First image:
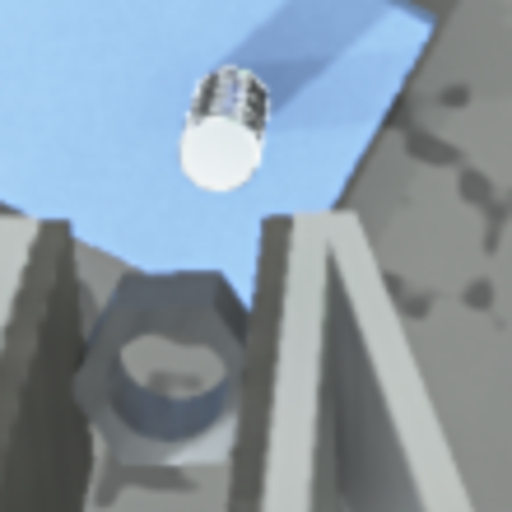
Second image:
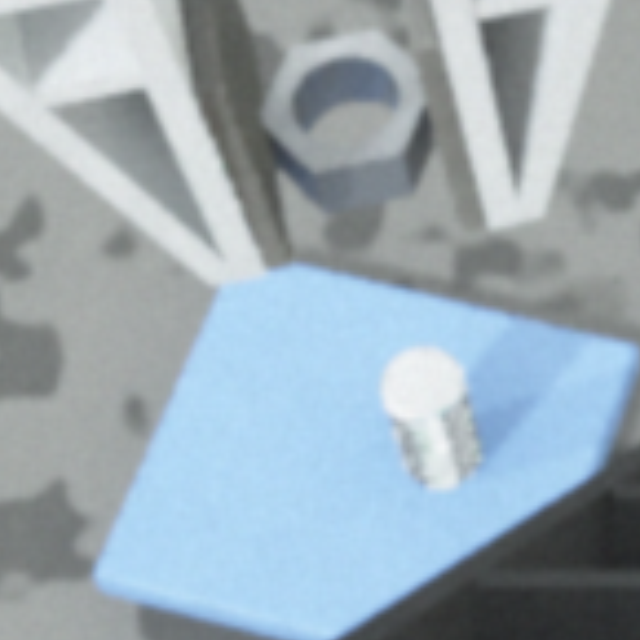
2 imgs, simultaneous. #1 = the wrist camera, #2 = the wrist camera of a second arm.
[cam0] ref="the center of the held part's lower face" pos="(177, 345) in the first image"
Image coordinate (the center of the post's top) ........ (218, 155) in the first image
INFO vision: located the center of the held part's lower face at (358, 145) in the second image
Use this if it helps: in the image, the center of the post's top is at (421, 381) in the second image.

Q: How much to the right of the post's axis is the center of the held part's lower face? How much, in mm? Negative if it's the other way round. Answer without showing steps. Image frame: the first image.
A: +0.3
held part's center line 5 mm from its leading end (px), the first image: (168, 386)
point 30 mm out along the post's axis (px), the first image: (171, 346)
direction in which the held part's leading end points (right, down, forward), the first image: [-0.03, -0.27, 0.96]
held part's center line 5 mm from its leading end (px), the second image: (345, 101)
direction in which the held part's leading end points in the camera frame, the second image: [0.02, 0.51, 0.86]
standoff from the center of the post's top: 30.0 mm
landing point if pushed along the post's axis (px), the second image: (426, 379)
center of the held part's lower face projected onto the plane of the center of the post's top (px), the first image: (223, 154)
